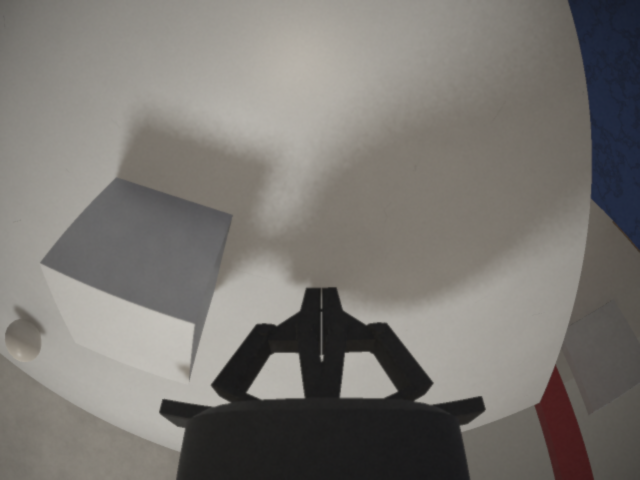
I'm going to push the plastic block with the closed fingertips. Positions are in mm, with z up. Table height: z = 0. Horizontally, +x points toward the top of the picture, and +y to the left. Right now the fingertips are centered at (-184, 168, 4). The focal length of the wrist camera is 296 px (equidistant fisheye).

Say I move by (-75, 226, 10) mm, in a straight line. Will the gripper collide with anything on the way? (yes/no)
yes

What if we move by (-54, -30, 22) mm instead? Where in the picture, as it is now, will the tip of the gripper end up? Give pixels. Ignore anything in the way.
(377, 388)

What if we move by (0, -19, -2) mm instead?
(364, 291)
